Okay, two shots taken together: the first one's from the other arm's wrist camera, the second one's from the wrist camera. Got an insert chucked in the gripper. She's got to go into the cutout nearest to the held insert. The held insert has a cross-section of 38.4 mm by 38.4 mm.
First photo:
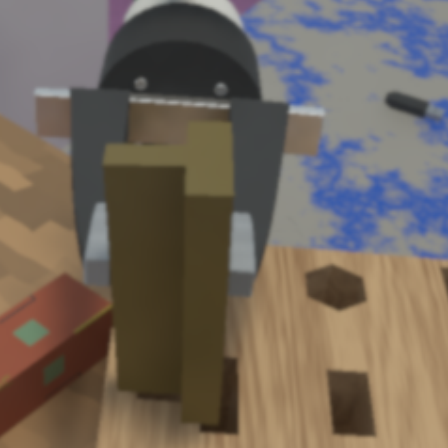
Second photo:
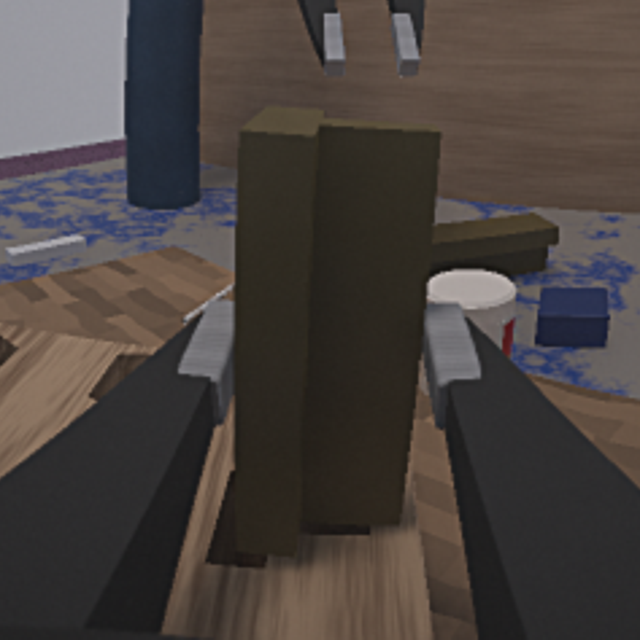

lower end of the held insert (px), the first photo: (168,382)
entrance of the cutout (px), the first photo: (188,391)
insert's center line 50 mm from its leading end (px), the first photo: (169,287)
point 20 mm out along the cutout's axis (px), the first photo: (192,356)
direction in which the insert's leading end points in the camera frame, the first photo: [0.06, 0.73, 0.68]
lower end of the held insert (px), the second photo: (323,510)
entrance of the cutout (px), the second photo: (293,519)
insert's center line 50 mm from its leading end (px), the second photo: (332,354)
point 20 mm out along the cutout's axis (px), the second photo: (289,465)
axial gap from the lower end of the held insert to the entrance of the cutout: 4.2 mm
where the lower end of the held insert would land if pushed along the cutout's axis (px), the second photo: (323,520)
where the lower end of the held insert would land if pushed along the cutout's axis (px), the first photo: (168,389)
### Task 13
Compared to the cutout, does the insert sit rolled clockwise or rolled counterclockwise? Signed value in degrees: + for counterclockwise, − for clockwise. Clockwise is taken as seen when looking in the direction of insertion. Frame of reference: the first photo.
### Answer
0
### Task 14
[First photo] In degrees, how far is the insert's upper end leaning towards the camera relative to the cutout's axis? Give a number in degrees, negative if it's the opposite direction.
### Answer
1
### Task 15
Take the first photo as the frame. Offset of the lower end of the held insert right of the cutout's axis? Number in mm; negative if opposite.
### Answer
-7.8
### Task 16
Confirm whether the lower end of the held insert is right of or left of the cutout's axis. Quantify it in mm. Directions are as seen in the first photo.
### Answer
left, 7.8 mm
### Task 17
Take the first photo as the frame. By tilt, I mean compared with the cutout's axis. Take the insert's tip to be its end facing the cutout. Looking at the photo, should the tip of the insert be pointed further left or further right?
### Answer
It should be pointed further left.
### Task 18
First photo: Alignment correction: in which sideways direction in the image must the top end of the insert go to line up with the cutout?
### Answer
Right
